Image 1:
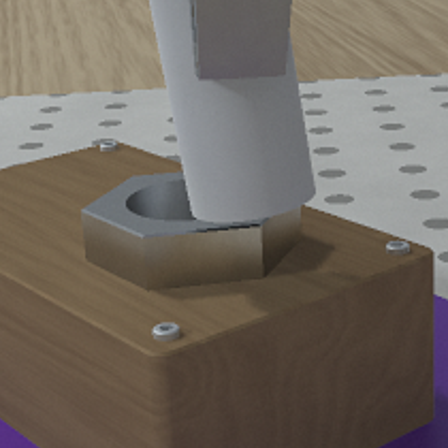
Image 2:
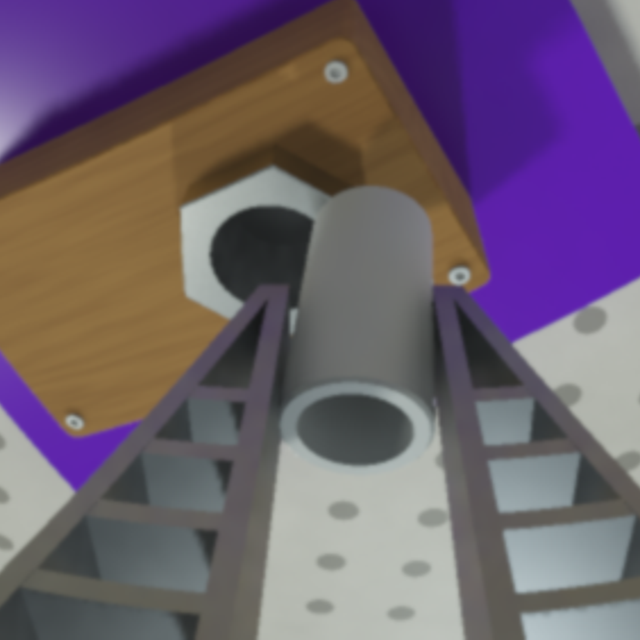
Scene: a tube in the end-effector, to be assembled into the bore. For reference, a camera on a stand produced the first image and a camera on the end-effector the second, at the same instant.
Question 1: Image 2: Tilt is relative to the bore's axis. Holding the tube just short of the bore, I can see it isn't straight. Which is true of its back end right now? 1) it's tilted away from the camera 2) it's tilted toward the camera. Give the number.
1
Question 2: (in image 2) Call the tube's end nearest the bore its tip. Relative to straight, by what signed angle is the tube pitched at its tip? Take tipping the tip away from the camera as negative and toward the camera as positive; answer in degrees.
+7°
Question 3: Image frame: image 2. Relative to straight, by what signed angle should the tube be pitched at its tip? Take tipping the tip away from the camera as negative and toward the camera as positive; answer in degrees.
-7°
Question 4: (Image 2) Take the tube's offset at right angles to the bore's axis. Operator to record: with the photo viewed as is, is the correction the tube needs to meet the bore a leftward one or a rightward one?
Leftward
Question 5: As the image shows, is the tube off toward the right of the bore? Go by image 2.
Yes
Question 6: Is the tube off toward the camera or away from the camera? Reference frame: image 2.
toward the camera
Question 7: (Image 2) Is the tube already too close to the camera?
Yes
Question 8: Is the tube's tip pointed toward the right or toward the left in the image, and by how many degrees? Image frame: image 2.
Toward the right, 3°
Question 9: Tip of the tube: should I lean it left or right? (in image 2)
Left.
